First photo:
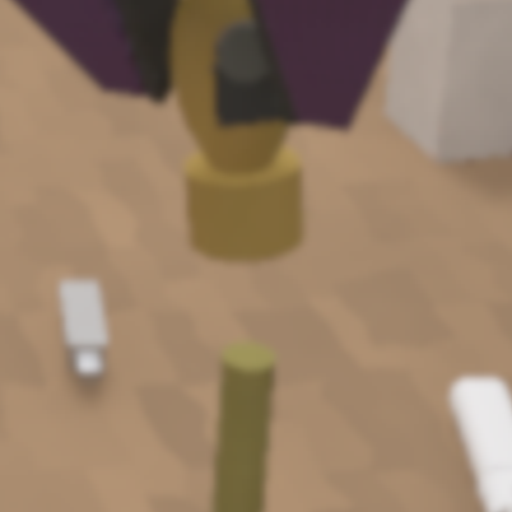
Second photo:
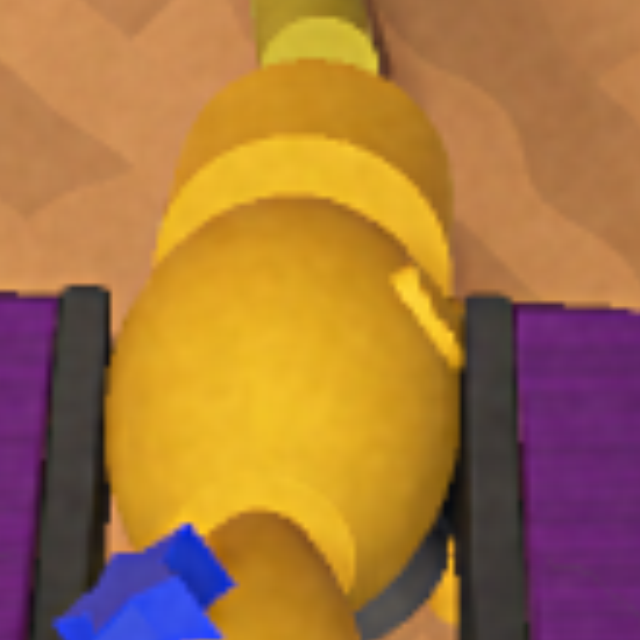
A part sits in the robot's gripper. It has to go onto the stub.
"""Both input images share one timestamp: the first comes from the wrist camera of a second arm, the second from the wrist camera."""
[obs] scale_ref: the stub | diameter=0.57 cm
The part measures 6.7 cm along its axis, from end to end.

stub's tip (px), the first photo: (248, 355)
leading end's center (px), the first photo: (246, 240)
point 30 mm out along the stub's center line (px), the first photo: (267, 96)
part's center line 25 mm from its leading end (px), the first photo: (232, 11)
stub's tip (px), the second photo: (319, 72)
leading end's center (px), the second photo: (314, 186)
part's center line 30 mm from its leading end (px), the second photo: (261, 556)
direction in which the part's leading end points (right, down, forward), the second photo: [0.07, -0.23, 0.97]
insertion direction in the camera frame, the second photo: [-0.06, -0.24, 0.97]
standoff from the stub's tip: 13 mm
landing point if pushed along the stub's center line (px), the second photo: (294, 69)
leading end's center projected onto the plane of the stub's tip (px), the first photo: (239, 352)

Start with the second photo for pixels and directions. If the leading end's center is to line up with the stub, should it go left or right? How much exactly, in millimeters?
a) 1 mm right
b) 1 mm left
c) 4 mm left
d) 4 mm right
a

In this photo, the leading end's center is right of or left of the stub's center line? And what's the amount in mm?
left, 1 mm

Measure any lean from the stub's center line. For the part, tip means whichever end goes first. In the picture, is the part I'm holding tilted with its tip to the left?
No

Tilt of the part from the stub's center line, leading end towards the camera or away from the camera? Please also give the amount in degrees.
away, 2°
